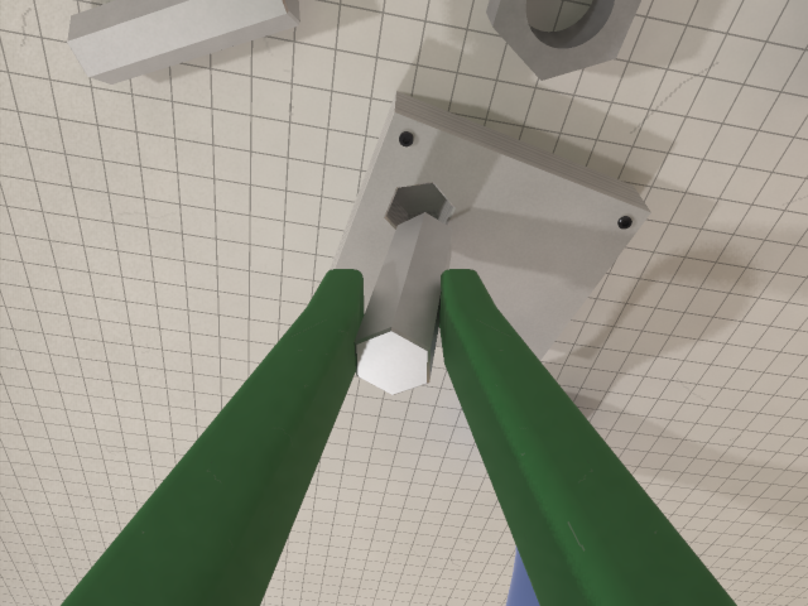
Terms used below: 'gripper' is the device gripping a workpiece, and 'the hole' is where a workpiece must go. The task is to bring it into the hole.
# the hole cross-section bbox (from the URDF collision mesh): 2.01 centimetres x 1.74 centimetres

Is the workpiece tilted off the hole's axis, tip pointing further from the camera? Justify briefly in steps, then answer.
Tip at (424, 240)
50 mm back along its center line: (397, 344)
If it were straight, that would be at (427, 362)
The difference has a component of 16.0 px nearer to the camera
At about 3.38 px/mm, that's 16.0 / 3.38 = 4.7 mm
Its rear end leans asin(4.7 / 50) = 5° that way, so its tip points further from the camera
So: Yes
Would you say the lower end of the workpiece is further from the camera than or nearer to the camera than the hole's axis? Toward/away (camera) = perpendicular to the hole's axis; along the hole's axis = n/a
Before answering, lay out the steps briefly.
Tip at (424, 240), hole at (419, 212)
Gap along the axis ≈ 9.2 mm
Pushed straight in, it lands at (424, 224)
Its miss has a component of 11.4 px further from the camera
Scale that way ≈ 2.95 px/mm
Offset = 11.4 / 2.95 = 3.9 mm
So: Further
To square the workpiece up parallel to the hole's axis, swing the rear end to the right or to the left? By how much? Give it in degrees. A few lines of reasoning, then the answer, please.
Tip at (424, 240)
50 mm back along its center line: (397, 344)
If it were straight, that would be at (427, 362)
The difference has a component of 29.5 px to the left
At about 4.62 px/mm, that's 29.5 / 4.62 = 6.4 mm
Its rear end leans asin(6.4 / 50) = 7° that way, so its tip points to the right
So: 7 degrees right
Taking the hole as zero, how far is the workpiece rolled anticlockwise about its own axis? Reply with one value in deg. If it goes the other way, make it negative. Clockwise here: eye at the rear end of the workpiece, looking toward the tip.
+22
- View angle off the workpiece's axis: 27 degrees
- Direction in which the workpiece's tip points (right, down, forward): [0.15, -0.54, 0.83]
